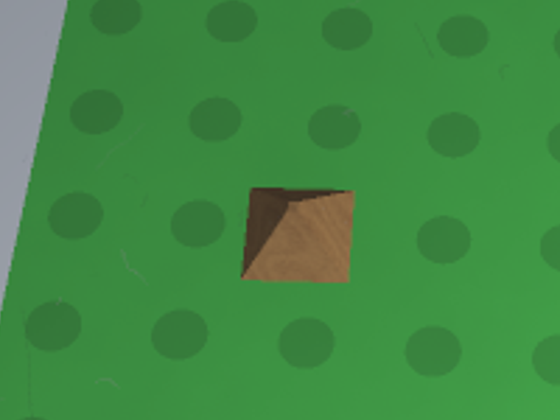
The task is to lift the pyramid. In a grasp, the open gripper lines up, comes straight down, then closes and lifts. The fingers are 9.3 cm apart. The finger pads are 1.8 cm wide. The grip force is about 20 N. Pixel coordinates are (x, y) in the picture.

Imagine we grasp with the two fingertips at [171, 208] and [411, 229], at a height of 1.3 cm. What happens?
It slips out of the fingers as they lift.
